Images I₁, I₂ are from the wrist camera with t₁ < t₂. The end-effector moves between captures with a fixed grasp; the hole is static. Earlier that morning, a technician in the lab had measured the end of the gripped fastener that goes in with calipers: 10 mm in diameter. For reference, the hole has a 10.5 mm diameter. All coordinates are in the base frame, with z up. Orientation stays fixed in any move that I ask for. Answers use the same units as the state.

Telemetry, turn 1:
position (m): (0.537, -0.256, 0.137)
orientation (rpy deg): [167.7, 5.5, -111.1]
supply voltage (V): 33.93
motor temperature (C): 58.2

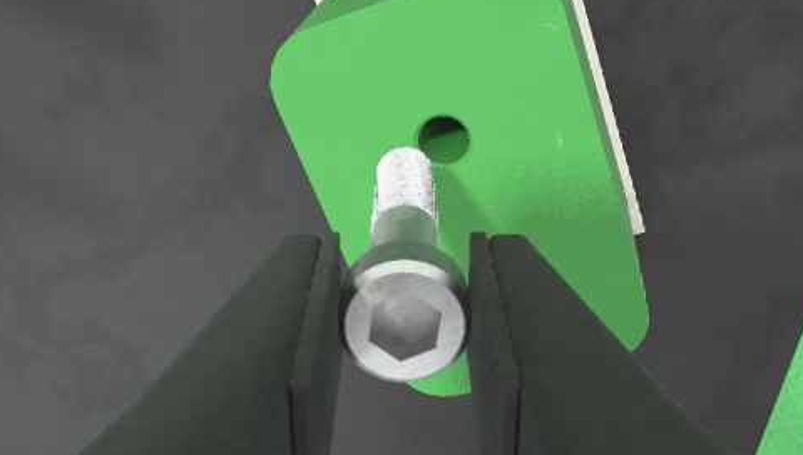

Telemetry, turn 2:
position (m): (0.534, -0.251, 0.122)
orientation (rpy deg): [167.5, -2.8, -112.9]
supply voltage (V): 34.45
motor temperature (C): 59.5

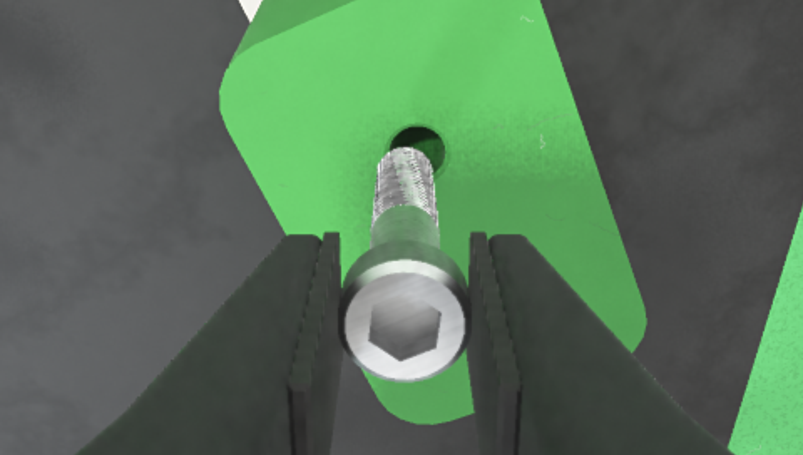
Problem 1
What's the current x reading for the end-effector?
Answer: 0.534
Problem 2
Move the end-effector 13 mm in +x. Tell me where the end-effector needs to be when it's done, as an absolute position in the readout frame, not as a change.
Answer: (0.547, -0.251, 0.122)
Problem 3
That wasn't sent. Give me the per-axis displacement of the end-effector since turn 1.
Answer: (-0.003, 0.005, -0.015)
